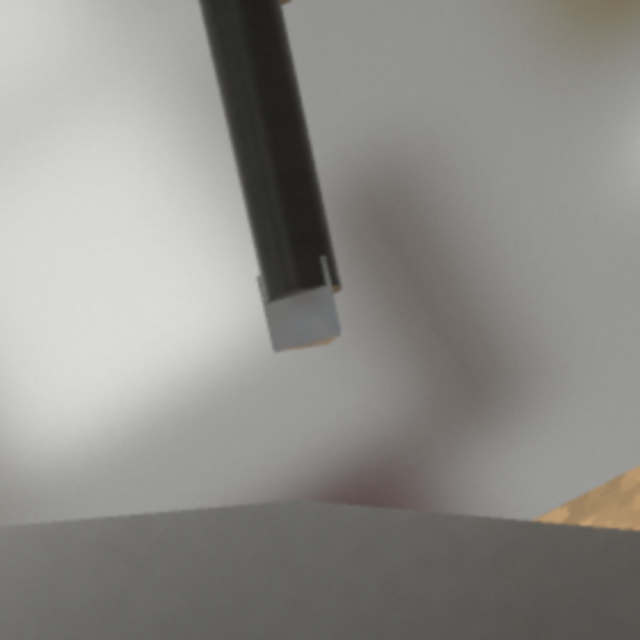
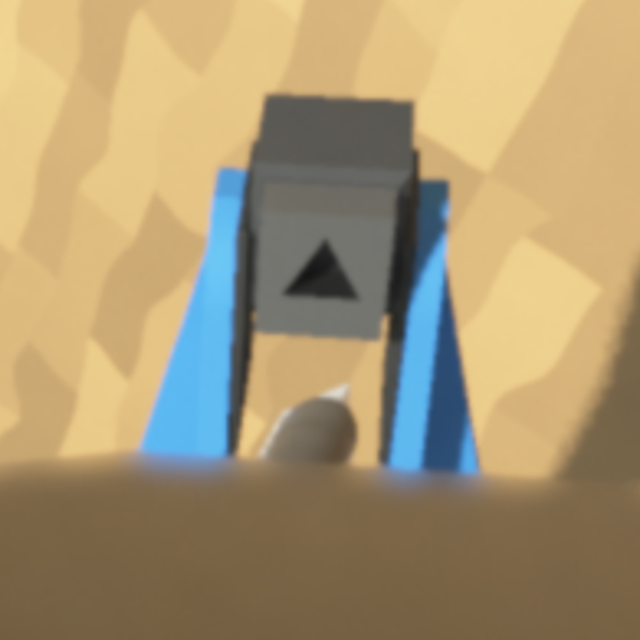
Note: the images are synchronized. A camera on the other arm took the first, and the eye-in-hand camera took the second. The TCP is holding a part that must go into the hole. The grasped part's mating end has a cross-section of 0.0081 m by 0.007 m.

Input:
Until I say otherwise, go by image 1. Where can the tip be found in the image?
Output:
(315, 344)
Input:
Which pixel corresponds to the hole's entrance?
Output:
(297, 560)
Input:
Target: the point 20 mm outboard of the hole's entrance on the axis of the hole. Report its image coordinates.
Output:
(297, 378)
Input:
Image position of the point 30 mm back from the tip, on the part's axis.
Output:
(251, 53)
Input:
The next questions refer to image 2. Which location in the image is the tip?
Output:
(328, 414)
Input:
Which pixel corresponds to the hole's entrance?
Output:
(322, 278)
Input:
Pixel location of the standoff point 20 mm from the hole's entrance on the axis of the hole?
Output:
(311, 389)
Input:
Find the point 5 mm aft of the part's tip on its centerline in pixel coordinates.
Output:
(314, 442)
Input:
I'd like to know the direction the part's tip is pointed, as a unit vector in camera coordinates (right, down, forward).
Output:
[0.37, -0.64, 0.67]
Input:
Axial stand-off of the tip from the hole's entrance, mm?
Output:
24 mm
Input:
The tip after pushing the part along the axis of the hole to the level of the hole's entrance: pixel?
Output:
(340, 281)
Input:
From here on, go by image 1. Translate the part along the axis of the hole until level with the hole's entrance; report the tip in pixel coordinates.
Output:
(314, 560)
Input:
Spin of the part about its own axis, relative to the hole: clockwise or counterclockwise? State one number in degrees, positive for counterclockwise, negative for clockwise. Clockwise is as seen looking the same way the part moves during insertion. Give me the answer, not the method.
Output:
-22.2
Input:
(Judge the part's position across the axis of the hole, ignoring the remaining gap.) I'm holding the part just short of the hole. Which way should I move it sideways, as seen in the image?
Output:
Left.
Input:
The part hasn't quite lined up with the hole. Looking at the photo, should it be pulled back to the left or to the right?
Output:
It should be pulled back to the left.
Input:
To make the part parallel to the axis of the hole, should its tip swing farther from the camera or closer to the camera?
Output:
farther
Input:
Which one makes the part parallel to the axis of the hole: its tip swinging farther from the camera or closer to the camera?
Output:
farther
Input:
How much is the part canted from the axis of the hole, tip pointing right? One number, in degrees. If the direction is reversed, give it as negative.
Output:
12.9
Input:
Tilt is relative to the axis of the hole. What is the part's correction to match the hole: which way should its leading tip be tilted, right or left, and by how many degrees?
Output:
Left, 12.9 degrees
